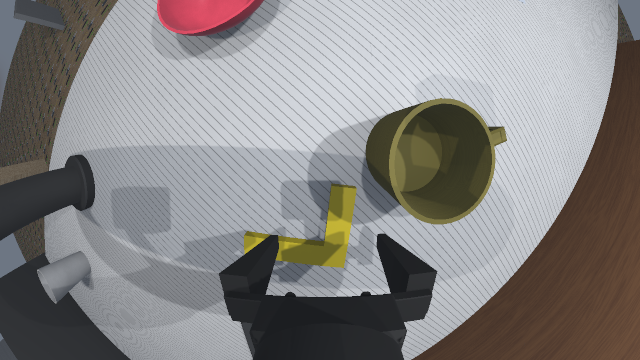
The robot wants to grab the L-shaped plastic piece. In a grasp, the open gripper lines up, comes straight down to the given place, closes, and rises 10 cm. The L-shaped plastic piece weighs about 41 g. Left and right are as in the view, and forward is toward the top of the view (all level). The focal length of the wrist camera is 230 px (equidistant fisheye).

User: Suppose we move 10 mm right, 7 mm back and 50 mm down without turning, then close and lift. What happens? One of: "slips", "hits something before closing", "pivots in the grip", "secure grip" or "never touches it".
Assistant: secure grip

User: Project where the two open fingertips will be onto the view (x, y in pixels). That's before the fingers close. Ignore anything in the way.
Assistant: (298, 225) and (375, 224)

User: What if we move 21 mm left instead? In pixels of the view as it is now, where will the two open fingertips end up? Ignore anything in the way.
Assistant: (253, 239) and (350, 240)

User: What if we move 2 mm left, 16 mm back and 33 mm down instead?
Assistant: (284, 241) and (366, 240)

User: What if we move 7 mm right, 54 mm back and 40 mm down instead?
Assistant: (296, 271) and (370, 269)
